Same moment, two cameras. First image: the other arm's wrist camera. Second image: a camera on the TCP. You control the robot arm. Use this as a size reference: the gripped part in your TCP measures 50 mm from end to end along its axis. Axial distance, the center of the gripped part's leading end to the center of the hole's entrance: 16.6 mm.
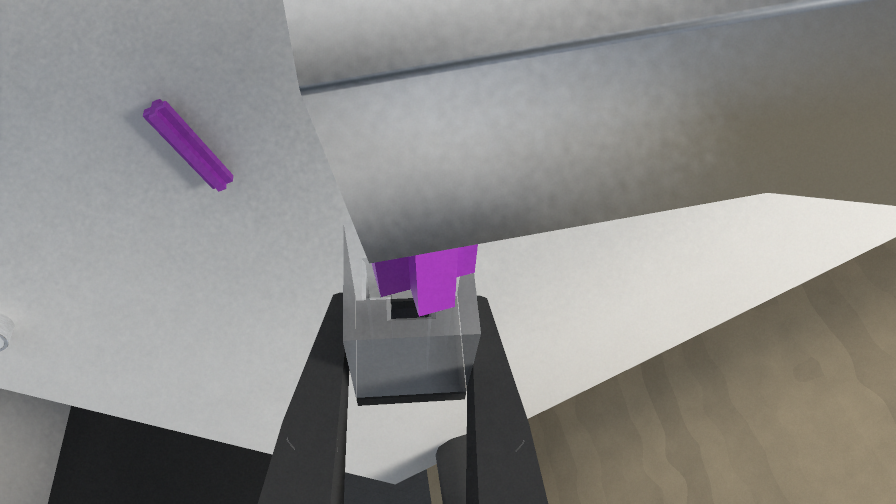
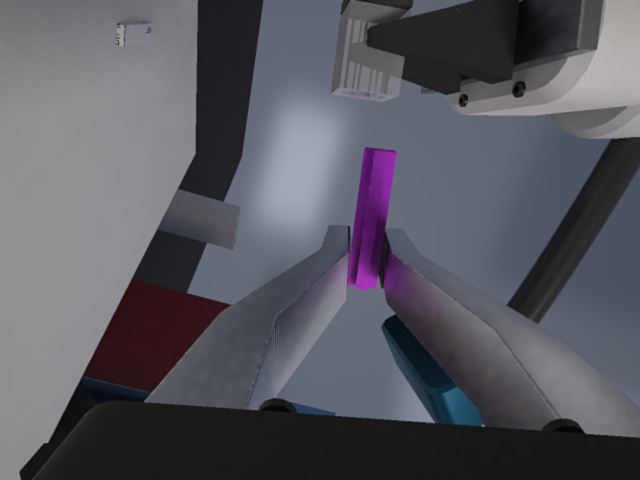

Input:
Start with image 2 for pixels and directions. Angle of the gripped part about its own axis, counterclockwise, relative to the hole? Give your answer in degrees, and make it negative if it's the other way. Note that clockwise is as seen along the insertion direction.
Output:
12
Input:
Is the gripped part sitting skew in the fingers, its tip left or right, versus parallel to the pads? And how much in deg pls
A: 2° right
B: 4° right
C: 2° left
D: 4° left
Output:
B
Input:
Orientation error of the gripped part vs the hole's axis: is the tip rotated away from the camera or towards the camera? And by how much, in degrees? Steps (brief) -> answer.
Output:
If it were straight, the gripped part would be seen about 89° from end-on
It's seen about 91° from end-on
Its rear end leans 91 - 89 = 2° away from the camera, so its tip points towards the camera
Final answer: 2° towards
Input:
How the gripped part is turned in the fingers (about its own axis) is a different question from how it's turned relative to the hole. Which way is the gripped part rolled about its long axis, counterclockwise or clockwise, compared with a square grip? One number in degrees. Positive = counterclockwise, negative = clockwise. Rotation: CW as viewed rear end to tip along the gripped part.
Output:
3
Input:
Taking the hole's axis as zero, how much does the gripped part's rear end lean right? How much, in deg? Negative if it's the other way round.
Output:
0
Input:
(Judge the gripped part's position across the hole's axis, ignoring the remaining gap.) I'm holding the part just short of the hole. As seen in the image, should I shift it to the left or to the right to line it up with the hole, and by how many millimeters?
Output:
To the left, 8.5 mm
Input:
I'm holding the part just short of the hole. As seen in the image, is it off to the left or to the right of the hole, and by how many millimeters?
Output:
To the right, 8.5 mm
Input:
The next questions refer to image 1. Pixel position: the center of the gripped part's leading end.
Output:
(423, 272)
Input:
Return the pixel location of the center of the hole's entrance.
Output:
(409, 276)
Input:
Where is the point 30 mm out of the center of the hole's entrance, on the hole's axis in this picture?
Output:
(409, 140)
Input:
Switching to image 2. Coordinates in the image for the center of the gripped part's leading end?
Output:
(380, 148)
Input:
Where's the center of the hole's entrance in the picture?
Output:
(362, 95)
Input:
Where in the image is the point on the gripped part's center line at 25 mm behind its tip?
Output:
(370, 219)
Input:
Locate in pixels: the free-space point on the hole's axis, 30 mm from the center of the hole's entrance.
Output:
(350, 184)
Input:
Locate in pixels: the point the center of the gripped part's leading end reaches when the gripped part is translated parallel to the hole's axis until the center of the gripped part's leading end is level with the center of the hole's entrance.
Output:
(388, 98)
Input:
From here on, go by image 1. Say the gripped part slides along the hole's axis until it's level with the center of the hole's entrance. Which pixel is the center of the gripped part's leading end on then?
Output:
(421, 329)
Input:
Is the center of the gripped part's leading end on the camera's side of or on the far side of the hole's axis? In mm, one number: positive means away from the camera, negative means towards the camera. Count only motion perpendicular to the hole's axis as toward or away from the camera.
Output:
-8.4
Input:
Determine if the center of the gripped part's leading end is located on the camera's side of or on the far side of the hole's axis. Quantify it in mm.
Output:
8.4 mm to the camera's side
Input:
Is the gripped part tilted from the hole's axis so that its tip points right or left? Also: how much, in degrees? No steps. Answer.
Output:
2° right
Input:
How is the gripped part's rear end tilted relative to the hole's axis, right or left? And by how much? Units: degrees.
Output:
2° left
